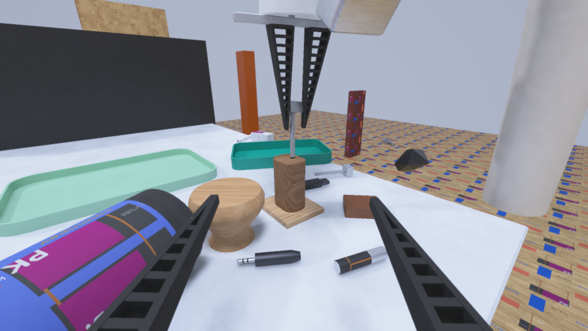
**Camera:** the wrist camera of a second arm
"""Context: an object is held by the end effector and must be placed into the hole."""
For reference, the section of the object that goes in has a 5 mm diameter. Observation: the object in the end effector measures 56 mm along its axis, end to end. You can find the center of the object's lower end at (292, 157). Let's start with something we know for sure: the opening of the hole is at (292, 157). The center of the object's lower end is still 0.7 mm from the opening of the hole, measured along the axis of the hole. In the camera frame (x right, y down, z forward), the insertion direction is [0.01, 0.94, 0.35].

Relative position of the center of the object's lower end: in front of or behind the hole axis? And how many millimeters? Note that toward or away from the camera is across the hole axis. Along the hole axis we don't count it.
Hard to tell from this view: somewhere between 8.0 mm in front and 6.0 mm behind. I'd look again from closer, or from another side.
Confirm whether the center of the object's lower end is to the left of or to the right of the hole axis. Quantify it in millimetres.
0.1 mm left
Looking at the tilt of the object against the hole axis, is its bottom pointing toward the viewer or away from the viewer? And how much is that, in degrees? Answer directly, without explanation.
13° toward
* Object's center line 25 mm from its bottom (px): (292, 133)
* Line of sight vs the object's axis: 85°
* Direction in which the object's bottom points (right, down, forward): [0.01, 0.99, 0.13]
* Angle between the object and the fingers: 19°
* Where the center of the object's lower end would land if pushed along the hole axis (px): (292, 157)
